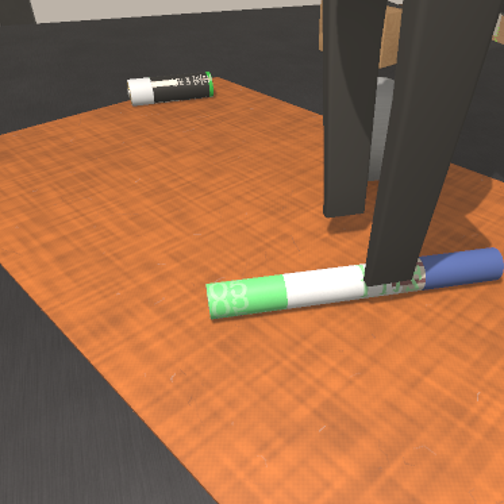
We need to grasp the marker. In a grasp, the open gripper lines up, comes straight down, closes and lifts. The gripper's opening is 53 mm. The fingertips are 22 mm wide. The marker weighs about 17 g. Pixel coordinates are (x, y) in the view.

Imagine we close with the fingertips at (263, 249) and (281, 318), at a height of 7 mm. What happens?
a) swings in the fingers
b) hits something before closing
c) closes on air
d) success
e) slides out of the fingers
d
